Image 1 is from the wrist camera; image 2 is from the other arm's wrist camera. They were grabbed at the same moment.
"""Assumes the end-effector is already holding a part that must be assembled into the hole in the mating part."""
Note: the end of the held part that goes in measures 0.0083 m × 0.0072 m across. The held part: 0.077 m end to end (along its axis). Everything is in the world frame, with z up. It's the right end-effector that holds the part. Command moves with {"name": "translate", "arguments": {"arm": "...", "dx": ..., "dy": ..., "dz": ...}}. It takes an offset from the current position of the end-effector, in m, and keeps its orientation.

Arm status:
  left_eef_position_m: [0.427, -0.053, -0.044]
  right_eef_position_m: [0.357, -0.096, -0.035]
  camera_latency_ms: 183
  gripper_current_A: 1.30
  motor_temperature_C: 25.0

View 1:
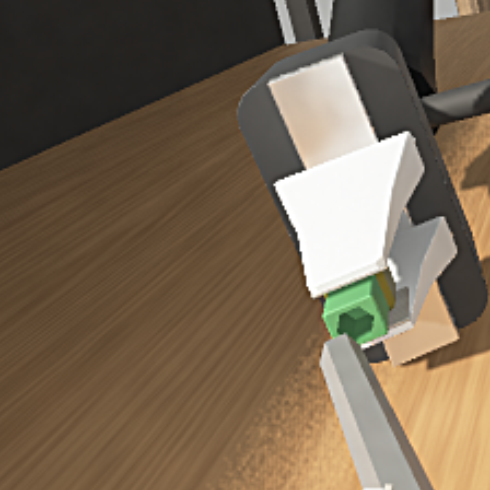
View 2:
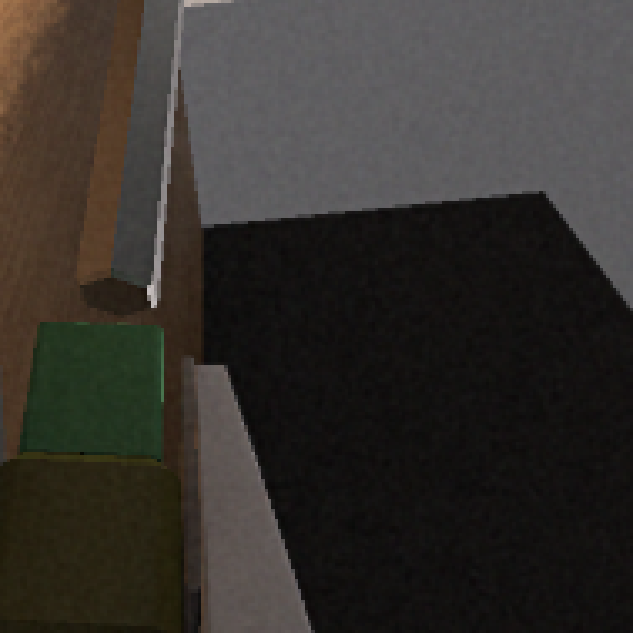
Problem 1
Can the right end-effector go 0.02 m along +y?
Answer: {"name": "translate", "arguments": {"arm": "right", "dx": 0.000, "dy": 0.020, "dz": 0.000}}
